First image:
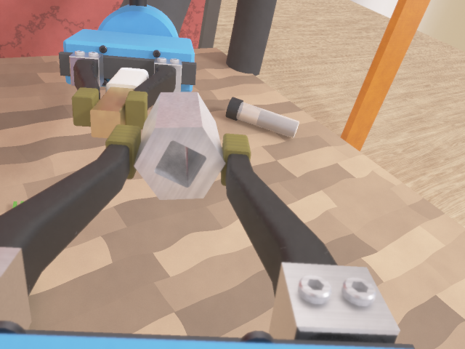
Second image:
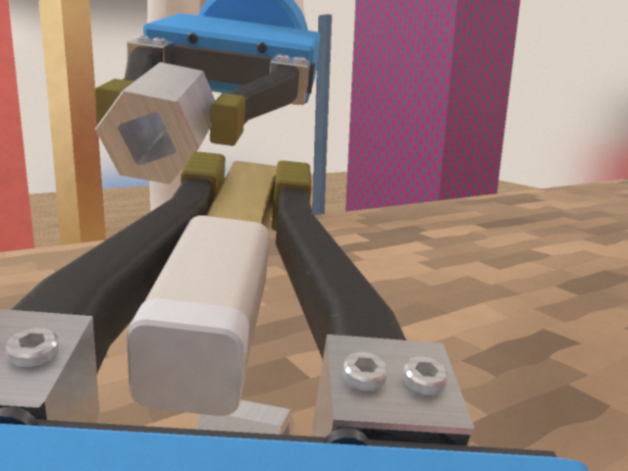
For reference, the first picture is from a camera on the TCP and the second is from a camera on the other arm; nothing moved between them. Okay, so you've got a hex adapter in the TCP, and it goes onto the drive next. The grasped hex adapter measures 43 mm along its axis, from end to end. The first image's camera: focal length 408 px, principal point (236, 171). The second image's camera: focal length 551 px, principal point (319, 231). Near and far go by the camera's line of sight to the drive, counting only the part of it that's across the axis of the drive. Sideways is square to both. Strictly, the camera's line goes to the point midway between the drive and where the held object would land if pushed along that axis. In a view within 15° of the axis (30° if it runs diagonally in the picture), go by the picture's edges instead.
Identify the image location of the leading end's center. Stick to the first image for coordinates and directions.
(180, 122)
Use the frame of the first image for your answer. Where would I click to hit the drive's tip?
(105, 124)
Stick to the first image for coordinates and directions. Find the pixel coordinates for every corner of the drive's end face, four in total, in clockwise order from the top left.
(90, 109), (120, 111), (120, 139), (91, 137)
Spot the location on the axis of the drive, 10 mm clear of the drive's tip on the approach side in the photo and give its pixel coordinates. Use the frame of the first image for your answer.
(100, 132)
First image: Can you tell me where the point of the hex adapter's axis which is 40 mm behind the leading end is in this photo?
(180, 160)
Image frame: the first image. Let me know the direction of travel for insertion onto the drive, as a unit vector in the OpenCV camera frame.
[-0.07, -0.43, 0.90]
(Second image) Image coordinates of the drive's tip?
(254, 184)
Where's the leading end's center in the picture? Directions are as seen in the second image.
(147, 139)
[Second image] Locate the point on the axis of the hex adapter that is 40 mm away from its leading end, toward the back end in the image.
(176, 105)
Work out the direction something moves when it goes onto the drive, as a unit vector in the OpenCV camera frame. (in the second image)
[-0.03, 0.45, -0.89]
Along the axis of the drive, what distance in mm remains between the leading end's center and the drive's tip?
8 mm
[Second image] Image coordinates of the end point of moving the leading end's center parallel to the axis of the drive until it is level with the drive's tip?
(138, 147)
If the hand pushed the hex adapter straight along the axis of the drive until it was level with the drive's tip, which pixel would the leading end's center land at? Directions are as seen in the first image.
(181, 116)
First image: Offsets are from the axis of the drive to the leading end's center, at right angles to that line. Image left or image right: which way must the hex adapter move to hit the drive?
Image left
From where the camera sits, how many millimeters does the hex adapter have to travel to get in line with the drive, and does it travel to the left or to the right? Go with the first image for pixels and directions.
28 mm, to the left
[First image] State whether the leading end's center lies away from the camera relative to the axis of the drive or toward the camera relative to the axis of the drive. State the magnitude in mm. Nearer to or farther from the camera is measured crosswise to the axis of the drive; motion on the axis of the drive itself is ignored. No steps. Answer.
Toward, 18 mm
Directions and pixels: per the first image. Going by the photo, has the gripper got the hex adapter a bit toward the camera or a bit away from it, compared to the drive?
A bit toward the camera, 18 mm.
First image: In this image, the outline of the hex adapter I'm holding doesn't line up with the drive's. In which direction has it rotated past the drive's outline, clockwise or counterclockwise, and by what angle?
Clockwise, 25.3°.
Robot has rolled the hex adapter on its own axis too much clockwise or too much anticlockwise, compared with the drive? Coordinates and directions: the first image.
clockwise
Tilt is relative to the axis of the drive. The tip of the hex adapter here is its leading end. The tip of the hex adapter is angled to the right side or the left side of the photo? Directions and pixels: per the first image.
It is angled to the left side.
